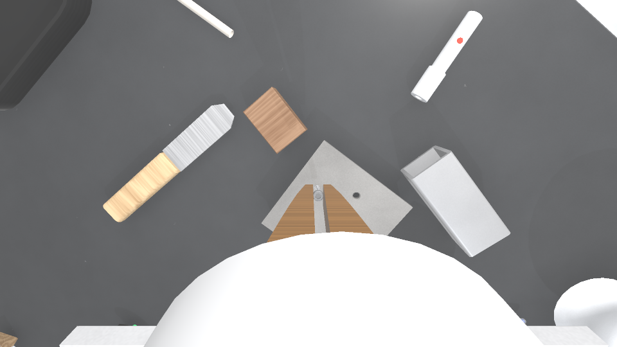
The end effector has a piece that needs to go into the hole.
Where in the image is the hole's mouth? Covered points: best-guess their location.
(356,196)
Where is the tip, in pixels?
(317,187)
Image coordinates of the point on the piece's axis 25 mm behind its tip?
(318,194)
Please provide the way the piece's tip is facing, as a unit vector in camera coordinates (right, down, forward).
[0.01, -0.12, 0.99]
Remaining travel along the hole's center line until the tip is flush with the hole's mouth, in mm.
5 mm
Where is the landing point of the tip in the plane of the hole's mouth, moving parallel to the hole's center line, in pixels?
(317,185)
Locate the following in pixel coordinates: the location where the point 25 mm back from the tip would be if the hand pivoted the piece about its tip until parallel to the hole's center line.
(314,199)
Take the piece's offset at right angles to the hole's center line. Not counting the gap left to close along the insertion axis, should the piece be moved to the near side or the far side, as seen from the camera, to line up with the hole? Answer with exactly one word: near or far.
far
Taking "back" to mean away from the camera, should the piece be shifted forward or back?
back
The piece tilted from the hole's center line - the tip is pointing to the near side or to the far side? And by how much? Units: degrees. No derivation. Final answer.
far side, 6.0°
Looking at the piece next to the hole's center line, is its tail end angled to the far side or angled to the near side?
near side
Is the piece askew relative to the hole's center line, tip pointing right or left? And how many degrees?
left, 4.8°
